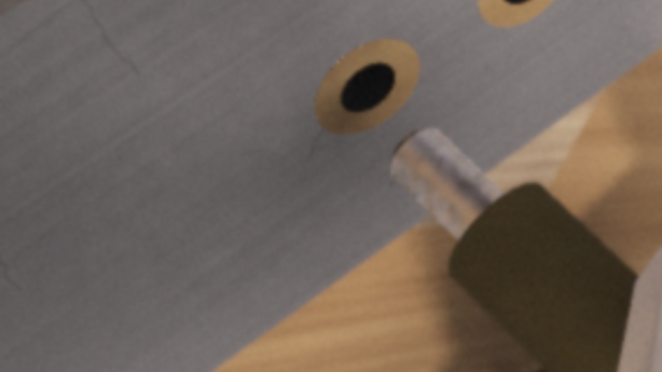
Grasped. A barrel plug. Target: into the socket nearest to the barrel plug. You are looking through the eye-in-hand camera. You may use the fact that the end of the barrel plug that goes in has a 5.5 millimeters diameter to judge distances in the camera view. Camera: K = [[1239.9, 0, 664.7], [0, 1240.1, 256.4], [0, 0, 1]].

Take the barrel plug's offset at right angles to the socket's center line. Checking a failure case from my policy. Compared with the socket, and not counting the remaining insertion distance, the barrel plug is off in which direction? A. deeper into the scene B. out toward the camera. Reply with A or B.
B
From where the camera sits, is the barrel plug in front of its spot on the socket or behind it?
in front
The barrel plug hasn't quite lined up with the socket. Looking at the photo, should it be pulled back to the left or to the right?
It should be pulled back to the right.
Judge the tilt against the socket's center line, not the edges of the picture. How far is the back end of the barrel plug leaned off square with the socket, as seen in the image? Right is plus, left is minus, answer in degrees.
5°
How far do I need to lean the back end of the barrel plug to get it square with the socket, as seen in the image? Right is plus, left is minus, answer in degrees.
-5°
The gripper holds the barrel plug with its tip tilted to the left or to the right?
The tip is tilted to the left.
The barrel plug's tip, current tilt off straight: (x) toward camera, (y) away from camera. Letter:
x
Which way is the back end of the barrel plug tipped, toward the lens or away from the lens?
Away from the lens
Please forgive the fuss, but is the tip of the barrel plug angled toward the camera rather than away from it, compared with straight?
Yes
